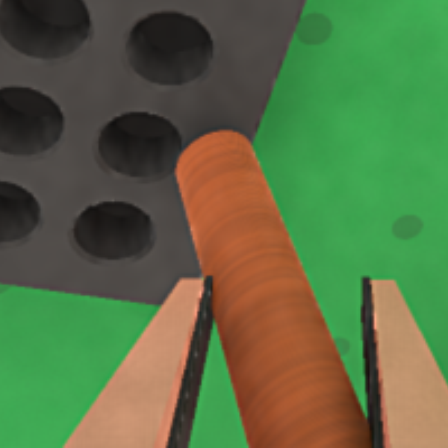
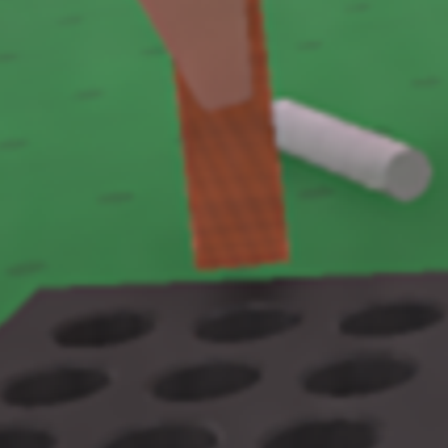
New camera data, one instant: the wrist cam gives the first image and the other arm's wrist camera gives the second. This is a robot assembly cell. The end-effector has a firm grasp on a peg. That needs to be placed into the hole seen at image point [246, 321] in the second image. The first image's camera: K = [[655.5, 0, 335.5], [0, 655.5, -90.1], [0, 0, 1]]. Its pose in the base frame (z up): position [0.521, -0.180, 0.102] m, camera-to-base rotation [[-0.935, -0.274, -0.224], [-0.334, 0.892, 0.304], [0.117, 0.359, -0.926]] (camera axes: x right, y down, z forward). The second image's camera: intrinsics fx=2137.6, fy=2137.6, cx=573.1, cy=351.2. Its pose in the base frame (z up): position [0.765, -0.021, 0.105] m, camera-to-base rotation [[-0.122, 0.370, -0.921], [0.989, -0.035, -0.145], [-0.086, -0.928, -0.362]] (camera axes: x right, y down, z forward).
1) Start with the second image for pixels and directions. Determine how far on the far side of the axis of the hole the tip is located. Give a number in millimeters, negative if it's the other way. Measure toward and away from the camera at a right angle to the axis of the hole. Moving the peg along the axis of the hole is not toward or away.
12

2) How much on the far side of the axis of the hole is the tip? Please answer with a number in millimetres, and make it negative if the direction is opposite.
12

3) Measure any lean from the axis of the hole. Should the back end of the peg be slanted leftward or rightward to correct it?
It should be slanted leftward.

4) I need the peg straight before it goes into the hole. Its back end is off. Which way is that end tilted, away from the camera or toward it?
Away from the camera.

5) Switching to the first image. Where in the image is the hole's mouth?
(139, 148)

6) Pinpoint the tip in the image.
(215, 162)

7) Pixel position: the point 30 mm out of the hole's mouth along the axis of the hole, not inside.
(99, 321)

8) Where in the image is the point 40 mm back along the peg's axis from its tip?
(303, 419)

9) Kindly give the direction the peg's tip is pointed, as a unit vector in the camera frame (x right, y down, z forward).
[-0.39, -0.38, 0.84]

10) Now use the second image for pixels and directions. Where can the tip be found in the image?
(243, 265)

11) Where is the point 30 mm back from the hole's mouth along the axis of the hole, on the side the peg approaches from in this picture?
(211, 94)

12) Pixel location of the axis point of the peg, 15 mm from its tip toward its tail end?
(230, 152)

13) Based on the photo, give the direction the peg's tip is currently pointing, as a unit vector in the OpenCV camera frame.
[0.10, 0.99, 0.08]

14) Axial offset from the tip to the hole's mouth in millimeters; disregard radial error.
4 mm

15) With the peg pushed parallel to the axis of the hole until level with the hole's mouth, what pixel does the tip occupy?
(247, 290)

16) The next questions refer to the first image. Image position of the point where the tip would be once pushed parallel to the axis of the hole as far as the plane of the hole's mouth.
(216, 147)

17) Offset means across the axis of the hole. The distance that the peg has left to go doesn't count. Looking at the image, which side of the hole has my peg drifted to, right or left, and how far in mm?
Right, 12 mm
